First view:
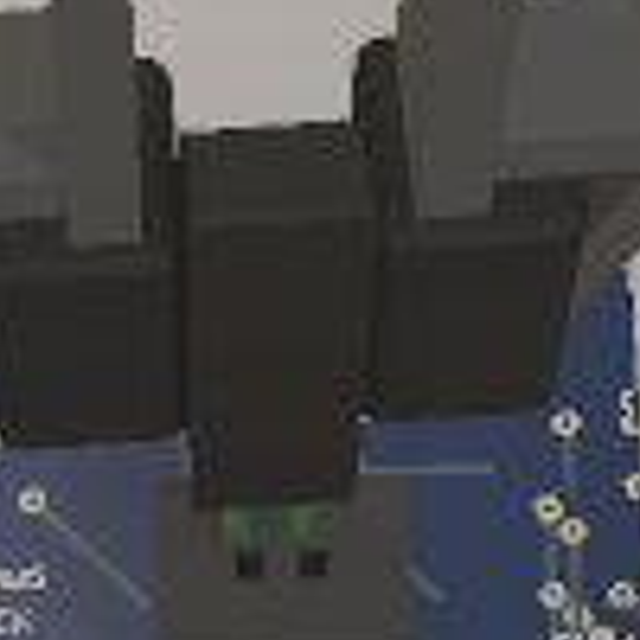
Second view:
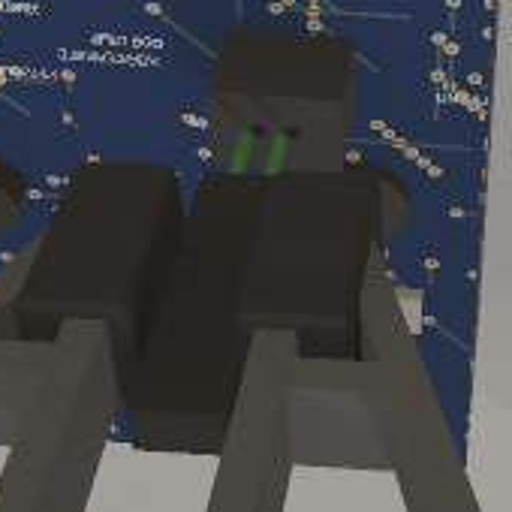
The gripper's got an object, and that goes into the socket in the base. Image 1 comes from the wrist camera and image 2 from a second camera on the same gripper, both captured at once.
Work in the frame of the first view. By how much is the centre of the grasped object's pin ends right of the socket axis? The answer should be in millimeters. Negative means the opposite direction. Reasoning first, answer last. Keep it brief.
Tip at (268, 530), socket at (281, 563)
Gap along the axis ≈ 1.5 mm
Pushed straight in, it lands at (267, 542)
Its miss has a component of 15.9 px left
Scale that way ≈ 25.4 px/mm
Offset = 15.9 / 25.4 = 0.6 mm
=> -0.6

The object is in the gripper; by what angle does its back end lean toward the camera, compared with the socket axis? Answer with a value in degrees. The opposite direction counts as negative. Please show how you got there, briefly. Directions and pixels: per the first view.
If it were straight, the object would be seen about 17° from end-on
It's seen about 24° from end-on
Its back end leans 24 - 17 = 7° away from the camera, so its tip points toward the camera
=> -7

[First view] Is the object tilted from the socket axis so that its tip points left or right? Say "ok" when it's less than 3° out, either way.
ok
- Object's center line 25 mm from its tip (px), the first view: (276, 225)
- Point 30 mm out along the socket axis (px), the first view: (308, 294)
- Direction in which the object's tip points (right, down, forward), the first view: [0.09, 0.39, 0.92]
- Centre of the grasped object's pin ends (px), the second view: (264, 138)
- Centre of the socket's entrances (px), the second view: (274, 133)
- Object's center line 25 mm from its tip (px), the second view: (192, 389)
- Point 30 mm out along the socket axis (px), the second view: (198, 478)
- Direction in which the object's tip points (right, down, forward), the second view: [0.11, -0.60, 0.79]
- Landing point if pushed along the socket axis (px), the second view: (267, 123)

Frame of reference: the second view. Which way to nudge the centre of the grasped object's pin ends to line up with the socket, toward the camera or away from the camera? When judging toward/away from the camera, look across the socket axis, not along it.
Away

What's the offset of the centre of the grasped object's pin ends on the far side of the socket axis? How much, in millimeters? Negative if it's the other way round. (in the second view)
-0.8
